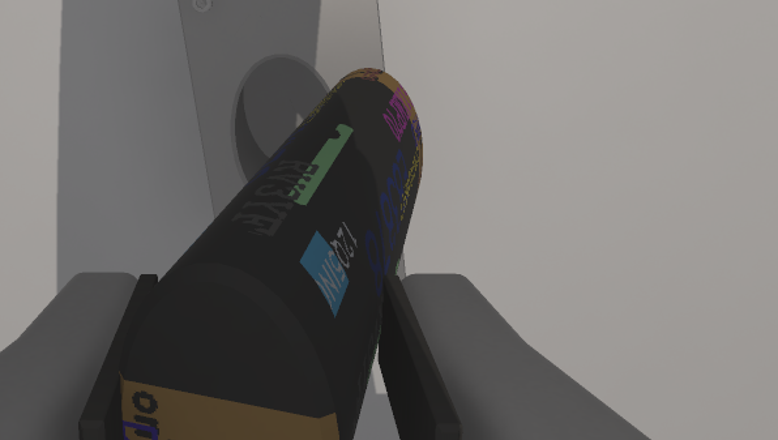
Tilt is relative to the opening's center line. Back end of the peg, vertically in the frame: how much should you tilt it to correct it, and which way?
3°, up
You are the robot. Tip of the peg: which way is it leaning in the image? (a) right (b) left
a
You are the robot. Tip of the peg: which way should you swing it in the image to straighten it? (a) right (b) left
b
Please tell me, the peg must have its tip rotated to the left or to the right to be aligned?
To the left.
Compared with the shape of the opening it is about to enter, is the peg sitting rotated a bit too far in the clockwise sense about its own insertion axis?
Yes
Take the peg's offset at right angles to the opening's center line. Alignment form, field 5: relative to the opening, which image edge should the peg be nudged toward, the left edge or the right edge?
Left edge
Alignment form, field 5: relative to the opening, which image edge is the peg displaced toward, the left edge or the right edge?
Right edge
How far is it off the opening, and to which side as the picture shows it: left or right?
16.0 mm to the right
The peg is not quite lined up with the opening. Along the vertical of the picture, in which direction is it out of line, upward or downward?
Upward
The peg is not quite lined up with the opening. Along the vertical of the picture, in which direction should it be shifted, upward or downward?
Downward
